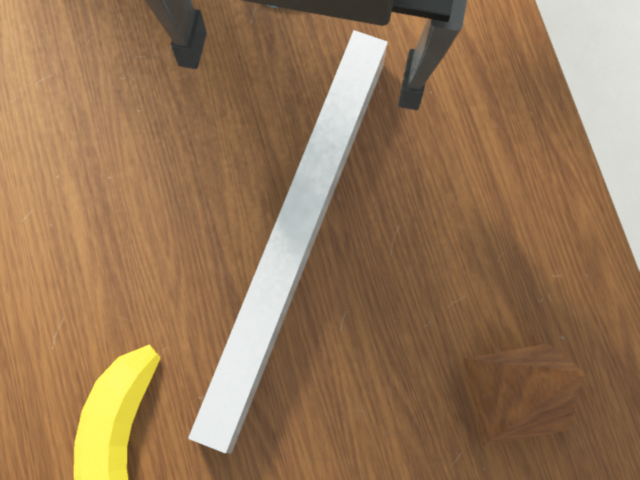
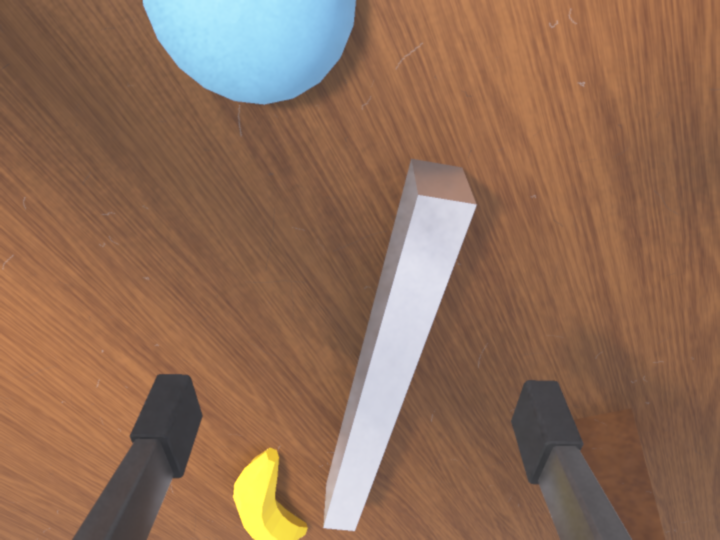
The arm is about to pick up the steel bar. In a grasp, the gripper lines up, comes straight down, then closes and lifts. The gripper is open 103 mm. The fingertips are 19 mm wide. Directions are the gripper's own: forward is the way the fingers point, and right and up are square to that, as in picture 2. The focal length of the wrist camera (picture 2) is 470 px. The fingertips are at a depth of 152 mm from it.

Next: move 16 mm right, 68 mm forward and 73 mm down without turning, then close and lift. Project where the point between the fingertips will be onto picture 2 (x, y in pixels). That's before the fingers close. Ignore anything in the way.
[387, 381]

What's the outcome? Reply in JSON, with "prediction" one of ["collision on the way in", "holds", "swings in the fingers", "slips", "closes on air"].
{"prediction": "holds"}

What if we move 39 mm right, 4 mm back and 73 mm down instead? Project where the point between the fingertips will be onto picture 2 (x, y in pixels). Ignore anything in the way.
[449, 520]

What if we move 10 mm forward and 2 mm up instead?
[357, 369]

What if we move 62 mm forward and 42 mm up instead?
[360, 192]

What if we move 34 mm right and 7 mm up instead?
[466, 387]

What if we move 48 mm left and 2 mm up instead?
[208, 392]

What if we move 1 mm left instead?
[355, 398]

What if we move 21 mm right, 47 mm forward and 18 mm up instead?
[413, 268]

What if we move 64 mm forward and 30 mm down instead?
[358, 328]
